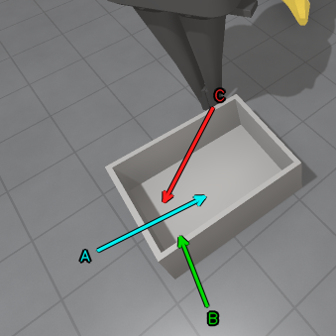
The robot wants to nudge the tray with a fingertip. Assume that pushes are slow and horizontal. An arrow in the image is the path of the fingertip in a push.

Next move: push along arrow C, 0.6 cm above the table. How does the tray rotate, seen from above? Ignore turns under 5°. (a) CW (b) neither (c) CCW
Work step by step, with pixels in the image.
The push goes from (212, 108) to (164, 201).
In the image, it goes mostly down.
The center of mass is at (210, 181). Projected to the push's height, it's at (211, 185).
The push's line passes left of the center of mass.
Pushing down, left of the center of mass, turns it counterclockwise.
Answer: c
